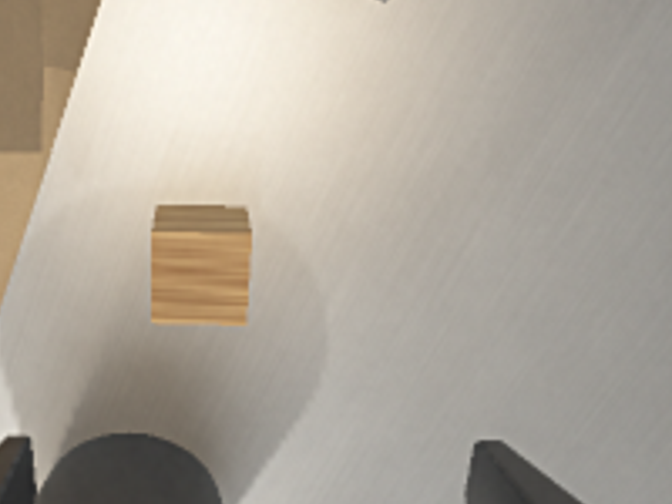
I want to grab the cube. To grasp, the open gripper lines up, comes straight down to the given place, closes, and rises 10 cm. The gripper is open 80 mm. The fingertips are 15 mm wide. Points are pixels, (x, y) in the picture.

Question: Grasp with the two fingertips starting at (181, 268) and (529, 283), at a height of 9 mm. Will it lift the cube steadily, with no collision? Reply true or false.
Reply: false
